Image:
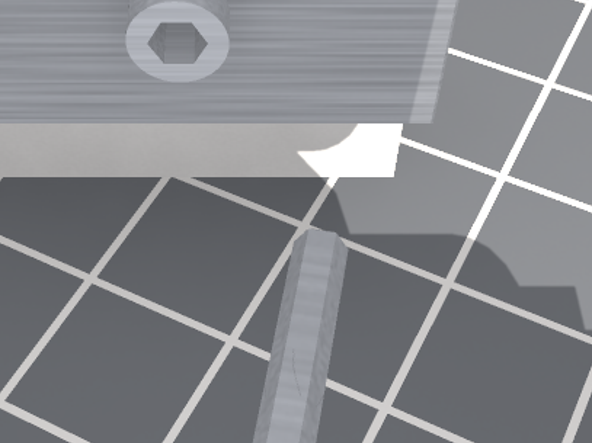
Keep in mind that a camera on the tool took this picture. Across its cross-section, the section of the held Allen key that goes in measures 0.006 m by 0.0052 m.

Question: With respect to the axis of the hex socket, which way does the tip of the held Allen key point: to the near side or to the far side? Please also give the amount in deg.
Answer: Near side, 1°
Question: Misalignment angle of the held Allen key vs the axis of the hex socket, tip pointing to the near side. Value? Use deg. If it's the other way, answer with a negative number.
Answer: 1
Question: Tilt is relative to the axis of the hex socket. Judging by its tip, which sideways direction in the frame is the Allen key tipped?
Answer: Right
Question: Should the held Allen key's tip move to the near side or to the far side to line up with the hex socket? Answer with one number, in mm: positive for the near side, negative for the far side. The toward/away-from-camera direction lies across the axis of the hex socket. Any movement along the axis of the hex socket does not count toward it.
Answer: 12.4
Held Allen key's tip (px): x=321, y=242
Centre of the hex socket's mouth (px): x=177, y=43
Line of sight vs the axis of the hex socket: 41°
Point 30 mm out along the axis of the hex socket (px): x=165, y=263
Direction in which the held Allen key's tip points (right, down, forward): [0.19, -0.82, 0.54]
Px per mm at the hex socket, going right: 9.2
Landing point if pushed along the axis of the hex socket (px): x=315, y=124
